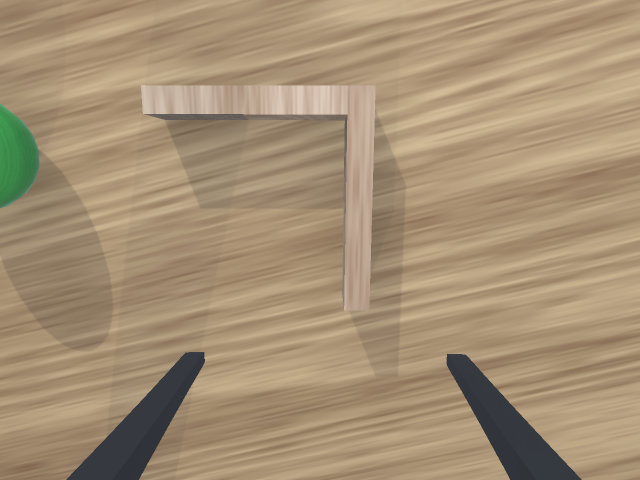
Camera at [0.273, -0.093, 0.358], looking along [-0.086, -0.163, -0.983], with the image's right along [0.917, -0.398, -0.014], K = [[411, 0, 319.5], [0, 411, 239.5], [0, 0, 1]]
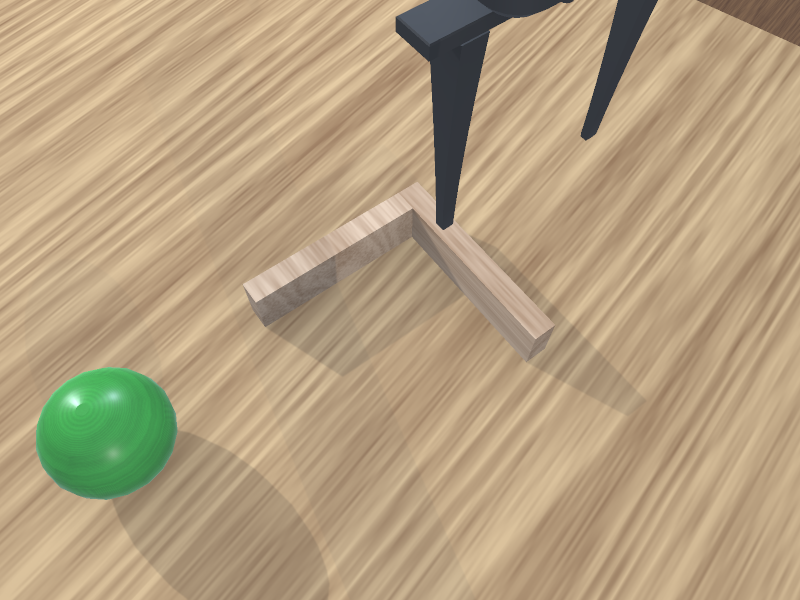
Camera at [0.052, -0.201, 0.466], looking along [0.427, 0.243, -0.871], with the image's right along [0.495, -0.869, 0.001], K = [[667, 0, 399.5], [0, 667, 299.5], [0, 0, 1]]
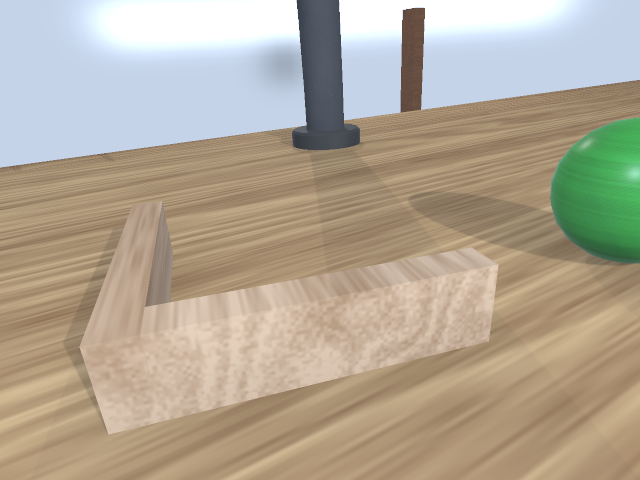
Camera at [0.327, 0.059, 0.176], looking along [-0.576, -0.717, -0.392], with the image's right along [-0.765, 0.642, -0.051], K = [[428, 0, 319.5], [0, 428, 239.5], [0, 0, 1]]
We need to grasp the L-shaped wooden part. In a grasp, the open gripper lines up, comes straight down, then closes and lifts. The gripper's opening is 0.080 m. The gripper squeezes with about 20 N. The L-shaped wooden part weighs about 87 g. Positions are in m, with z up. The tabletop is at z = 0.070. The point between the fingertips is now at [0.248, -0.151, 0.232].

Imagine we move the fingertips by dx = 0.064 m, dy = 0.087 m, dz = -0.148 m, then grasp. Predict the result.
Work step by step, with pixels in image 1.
Open fingertips: [300, 95] and [425, 95]
Their height above the table: 0.014 m
Way in: a finger hits the L-shaped wooden part at [290, 93].
Answer: A finger hits the L-shaped wooden part on the way in.

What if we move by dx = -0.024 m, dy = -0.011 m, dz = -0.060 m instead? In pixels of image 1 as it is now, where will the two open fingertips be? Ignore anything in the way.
[206, 336] and [371, 337]

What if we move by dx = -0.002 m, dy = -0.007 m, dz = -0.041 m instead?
[234, 327] and [419, 328]

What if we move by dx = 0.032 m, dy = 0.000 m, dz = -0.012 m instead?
[294, 308] and [522, 309]

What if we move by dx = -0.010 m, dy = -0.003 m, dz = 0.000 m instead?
[183, 376] and [422, 378]

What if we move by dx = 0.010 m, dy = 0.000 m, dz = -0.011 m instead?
[237, 332] and [464, 334]

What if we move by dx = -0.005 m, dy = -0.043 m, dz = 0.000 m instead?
[246, 466] and [476, 469]

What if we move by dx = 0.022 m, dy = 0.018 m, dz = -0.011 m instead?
[247, 272] and [478, 274]

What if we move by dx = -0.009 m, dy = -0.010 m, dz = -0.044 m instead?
[225, 337] and [406, 339]
